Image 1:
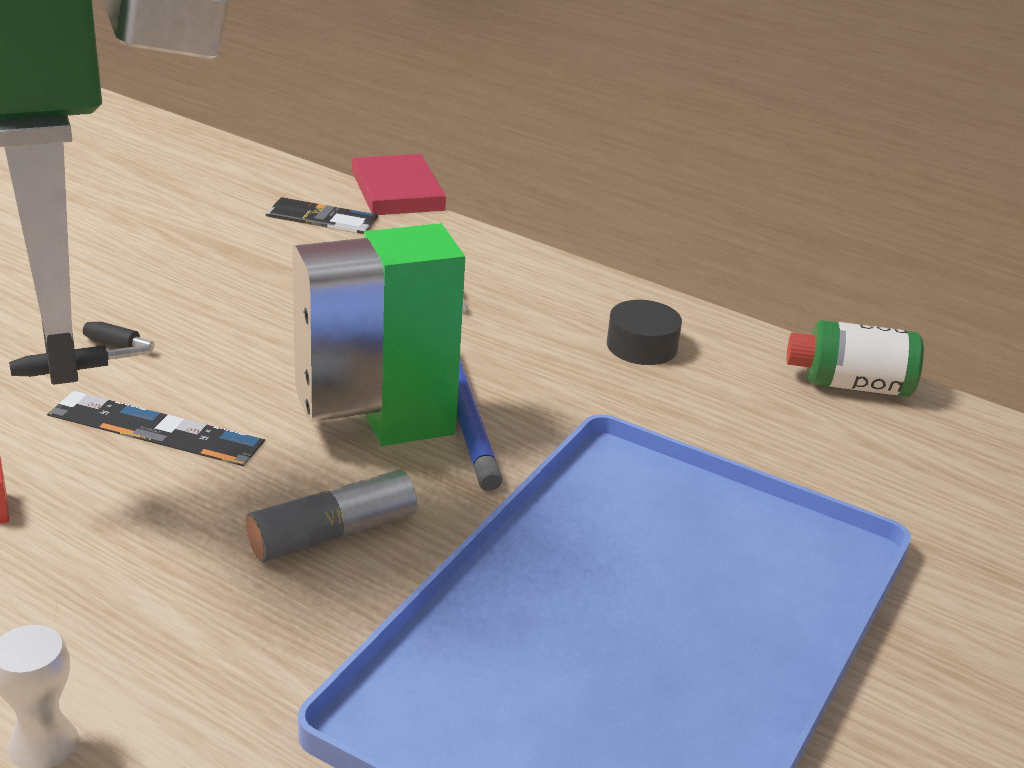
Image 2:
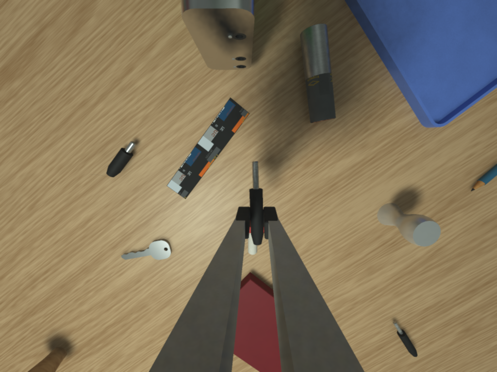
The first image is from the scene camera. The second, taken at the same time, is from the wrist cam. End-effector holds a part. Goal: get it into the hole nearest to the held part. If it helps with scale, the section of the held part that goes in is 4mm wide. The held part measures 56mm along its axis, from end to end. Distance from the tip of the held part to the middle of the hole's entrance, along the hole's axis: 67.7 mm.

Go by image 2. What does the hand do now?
Move the part 9 mm to the left and 2 mm nearer to the camera. Then guide it straight in.
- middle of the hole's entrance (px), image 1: (306, 316)
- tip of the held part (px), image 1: (151, 349)
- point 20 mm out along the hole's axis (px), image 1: (260, 321)
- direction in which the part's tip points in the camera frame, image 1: [0.92, -0.15, 0.36]
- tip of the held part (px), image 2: (255, 161)
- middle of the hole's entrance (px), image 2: (239, 36)
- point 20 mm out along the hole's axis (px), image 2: (239, 76)
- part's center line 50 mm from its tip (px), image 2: (257, 235)
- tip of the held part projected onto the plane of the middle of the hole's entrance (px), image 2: (255, 37)
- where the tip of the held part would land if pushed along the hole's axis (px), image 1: (311, 328)

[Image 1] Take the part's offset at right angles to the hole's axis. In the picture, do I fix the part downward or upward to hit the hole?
Fix it upward in the picture.

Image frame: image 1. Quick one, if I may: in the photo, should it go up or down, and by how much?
Up, 6 mm
